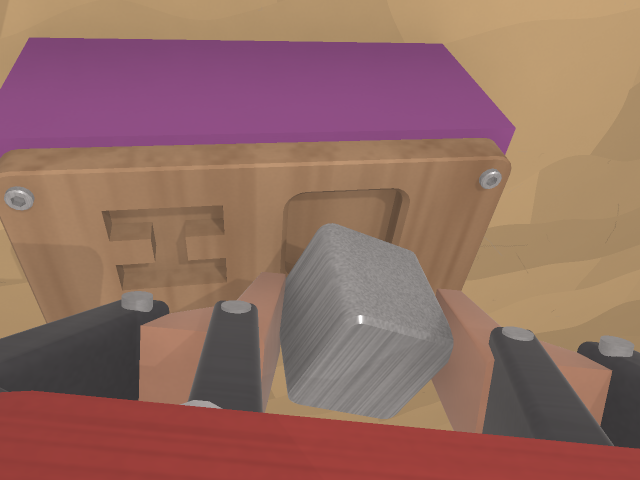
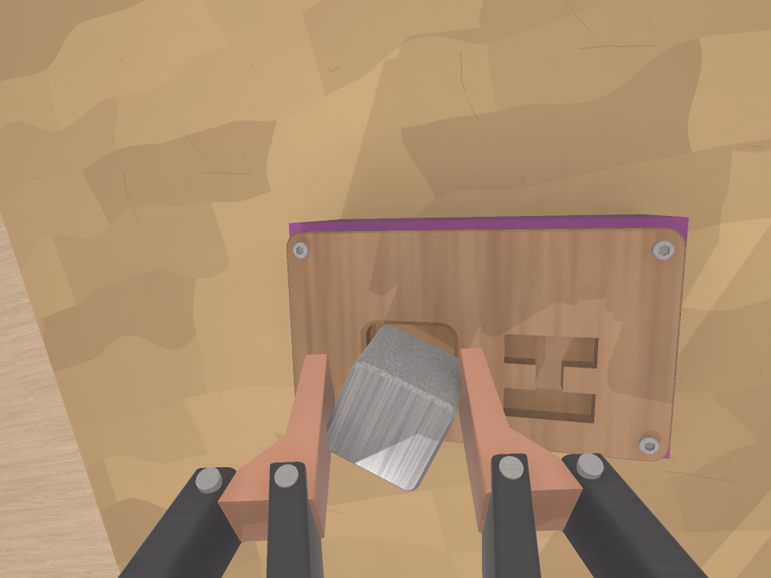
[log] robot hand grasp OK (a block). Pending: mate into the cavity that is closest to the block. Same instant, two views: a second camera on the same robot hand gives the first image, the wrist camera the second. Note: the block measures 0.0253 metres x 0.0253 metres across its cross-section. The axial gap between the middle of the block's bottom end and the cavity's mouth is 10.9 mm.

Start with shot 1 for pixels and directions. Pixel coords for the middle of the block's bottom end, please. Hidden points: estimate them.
x=344, y=275

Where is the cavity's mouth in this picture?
x=342, y=239

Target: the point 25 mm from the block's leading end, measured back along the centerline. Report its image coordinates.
x=371, y=365

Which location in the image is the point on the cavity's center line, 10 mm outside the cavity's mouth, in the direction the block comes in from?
x=352, y=269

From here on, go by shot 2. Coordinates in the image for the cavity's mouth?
x=408, y=369

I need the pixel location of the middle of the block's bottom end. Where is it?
x=407, y=378

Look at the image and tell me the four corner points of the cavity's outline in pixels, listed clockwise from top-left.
x=364, y=324, x=453, y=327, x=453, y=415, x=367, y=408

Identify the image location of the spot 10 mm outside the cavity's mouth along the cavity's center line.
x=401, y=380

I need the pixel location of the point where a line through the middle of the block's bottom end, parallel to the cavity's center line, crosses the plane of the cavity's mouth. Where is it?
x=415, y=366

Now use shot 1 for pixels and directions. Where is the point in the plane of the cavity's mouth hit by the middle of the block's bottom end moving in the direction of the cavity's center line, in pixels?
x=334, y=243

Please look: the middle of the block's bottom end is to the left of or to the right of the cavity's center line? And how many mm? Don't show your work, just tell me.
Left, 2 mm

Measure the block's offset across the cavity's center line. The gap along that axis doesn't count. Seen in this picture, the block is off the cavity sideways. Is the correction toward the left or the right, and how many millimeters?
Toward the right, 2 mm

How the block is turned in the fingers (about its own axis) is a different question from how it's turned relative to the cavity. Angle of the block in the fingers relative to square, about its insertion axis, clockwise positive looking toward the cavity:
+25°

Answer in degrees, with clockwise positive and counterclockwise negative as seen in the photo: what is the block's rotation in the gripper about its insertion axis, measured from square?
+25°

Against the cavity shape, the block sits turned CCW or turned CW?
CW

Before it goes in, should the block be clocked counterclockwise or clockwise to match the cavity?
counterclockwise

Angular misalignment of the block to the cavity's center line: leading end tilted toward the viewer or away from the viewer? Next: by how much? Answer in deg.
Away, 5 degrees
